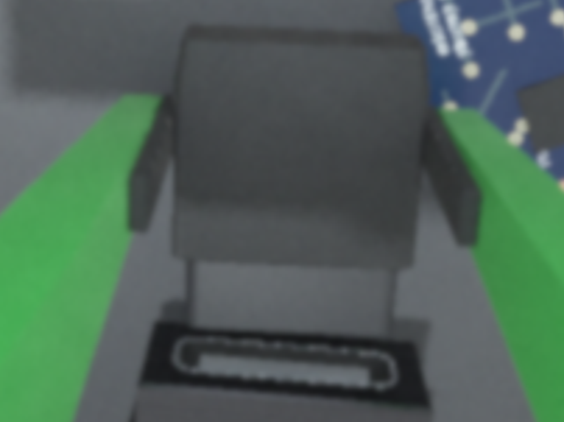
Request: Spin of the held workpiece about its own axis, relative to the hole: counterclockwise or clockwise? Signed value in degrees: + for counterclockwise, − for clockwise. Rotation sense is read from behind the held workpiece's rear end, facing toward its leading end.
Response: 0

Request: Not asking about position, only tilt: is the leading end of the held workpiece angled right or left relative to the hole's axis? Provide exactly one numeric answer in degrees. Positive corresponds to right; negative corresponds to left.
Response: 2

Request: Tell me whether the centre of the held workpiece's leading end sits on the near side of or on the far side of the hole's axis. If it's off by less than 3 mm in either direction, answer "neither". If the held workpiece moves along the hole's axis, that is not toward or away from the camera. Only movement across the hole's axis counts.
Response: far side
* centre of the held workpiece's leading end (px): [288, 320]
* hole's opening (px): [284, 361]
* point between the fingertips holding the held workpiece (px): [297, 120]
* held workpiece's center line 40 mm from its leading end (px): [301, 65]
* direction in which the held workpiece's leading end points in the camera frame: [-0.04, 0.96, 0.28]
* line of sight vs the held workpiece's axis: 59 deg
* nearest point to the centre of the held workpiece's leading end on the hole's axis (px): [287, 336]
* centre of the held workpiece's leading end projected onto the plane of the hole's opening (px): [286, 344]
